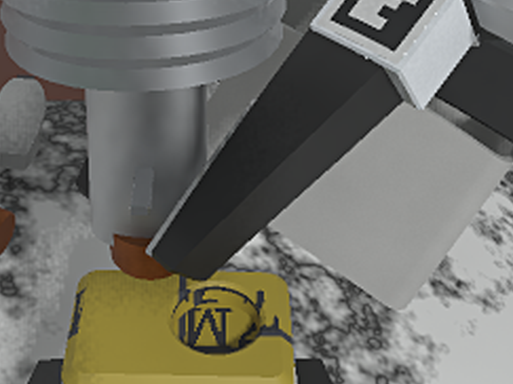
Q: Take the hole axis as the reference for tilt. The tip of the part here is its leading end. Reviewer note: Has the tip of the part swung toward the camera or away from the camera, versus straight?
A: The tip has swung 2° away from the camera.

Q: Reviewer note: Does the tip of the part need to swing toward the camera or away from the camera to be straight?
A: The tip needs to swing 2° toward the camera.

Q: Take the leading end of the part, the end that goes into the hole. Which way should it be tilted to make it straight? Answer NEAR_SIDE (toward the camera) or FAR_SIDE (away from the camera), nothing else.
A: NEAR_SIDE

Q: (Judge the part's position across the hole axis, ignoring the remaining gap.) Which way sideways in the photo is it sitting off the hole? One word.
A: left

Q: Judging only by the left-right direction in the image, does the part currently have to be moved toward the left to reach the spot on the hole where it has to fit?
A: No

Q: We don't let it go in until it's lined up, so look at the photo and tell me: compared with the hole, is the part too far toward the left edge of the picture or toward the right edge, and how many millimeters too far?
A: Toward the left edge, 11.5 mm

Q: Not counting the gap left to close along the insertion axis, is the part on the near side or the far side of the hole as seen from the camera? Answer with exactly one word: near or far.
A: far
